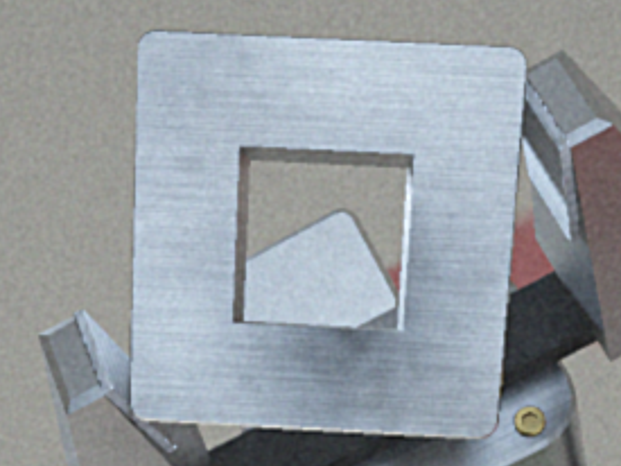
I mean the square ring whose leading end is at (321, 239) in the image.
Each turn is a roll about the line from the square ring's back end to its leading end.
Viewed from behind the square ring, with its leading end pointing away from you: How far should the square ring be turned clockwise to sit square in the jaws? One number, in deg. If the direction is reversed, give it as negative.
30.4
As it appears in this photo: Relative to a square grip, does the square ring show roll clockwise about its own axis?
Yes
